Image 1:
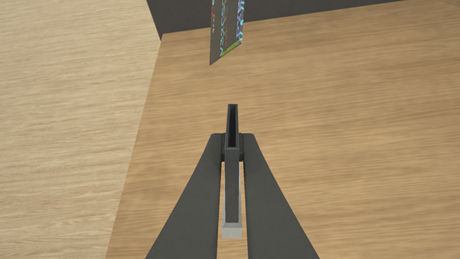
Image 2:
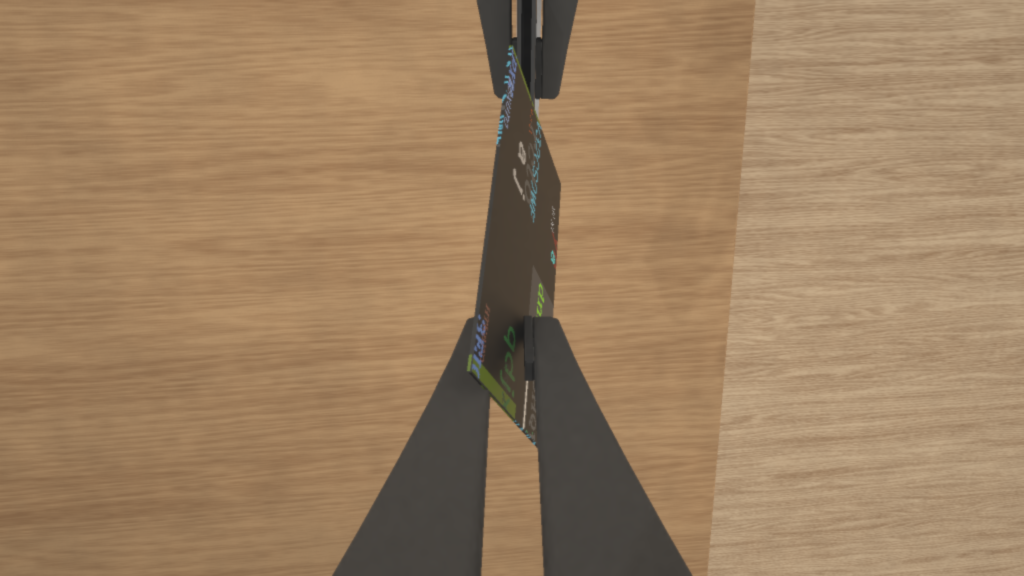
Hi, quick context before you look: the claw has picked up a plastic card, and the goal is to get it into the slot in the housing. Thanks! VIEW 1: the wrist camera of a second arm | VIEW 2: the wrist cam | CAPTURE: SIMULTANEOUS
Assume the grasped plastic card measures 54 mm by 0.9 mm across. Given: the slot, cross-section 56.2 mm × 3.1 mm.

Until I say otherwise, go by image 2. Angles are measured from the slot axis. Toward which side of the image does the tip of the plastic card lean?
Right
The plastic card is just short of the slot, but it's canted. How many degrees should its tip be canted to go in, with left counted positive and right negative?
+2°
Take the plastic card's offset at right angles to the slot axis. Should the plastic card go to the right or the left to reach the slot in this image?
The left
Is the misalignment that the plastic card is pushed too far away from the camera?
No
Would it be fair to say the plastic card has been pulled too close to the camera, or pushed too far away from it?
pulled
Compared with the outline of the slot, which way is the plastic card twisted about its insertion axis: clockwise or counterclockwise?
It's twisted counterclockwise.
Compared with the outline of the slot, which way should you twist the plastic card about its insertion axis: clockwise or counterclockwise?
Twist it clockwise.
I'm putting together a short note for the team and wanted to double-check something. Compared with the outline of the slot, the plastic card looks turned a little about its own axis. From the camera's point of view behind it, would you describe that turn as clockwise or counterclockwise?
Counterclockwise
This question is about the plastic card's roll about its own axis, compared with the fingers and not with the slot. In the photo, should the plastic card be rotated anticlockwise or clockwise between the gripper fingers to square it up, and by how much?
It should be rotated 17° clockwise between the fingers.
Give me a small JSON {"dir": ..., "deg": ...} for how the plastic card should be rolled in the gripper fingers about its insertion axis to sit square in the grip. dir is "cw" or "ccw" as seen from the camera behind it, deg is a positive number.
{"dir": "cw", "deg": 17}
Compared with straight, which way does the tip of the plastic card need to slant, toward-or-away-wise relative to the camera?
Away from the camera
